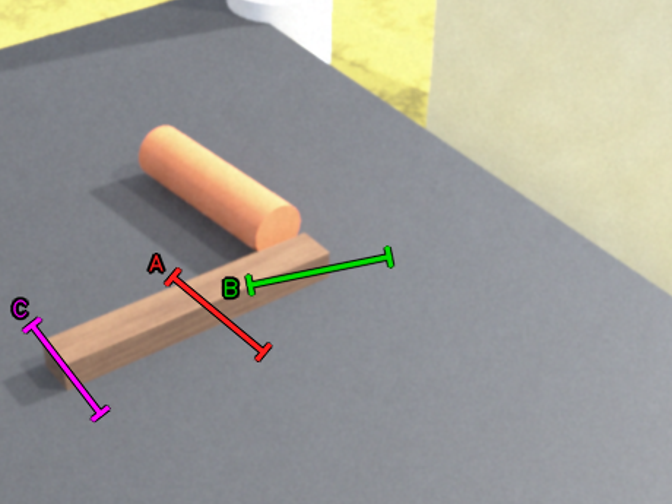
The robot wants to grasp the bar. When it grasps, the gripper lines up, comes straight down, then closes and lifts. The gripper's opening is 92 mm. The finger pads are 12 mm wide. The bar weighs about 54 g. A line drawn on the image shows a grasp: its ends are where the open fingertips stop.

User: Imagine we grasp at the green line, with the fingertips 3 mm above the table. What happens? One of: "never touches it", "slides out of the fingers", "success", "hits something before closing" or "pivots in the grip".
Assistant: hits something before closing
